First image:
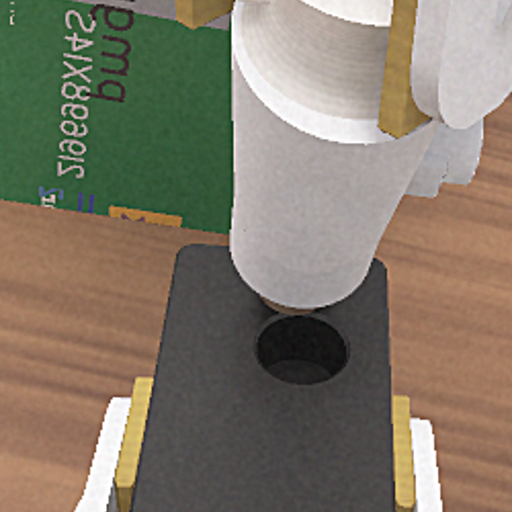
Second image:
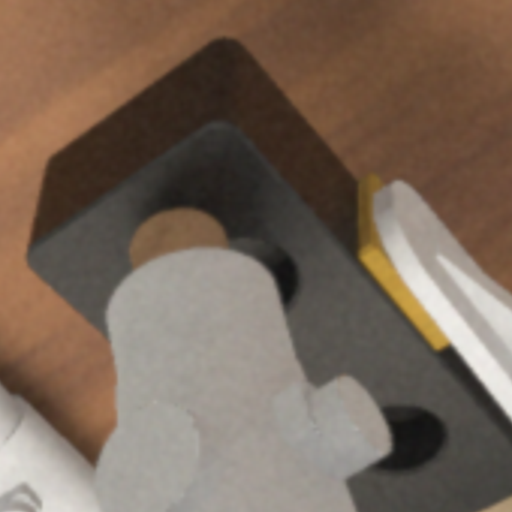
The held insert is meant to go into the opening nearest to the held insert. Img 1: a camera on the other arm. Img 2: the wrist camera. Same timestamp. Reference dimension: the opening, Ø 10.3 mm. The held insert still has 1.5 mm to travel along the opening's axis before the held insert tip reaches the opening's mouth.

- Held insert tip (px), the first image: [292, 282]
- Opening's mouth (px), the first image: [301, 346]
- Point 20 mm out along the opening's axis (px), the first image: [315, 214]
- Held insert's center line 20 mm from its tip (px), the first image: [315, 185]
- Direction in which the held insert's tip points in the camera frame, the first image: [-0.11, 0.44, 0.89]
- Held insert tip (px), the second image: [177, 243]
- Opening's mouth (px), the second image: [246, 283]
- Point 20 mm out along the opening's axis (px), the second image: [241, 421]
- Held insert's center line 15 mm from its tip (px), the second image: [205, 362]
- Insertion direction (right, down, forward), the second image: [-0.01, -0.72, 0.70]
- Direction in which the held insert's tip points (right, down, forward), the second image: [-0.22, -0.81, 0.55]
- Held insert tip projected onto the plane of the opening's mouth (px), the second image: [178, 233]
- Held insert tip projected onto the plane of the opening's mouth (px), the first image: [292, 290]
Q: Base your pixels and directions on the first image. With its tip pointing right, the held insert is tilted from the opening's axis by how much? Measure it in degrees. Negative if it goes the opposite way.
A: -4
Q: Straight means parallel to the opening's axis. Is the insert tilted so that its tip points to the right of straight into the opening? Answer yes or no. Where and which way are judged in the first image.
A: no
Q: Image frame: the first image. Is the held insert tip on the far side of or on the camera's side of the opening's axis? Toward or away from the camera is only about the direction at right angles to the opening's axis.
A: Far side
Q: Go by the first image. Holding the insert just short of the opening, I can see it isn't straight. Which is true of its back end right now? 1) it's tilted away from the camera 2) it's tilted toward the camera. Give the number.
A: 2
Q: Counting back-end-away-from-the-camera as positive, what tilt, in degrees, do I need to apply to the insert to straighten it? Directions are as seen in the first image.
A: 15 degrees
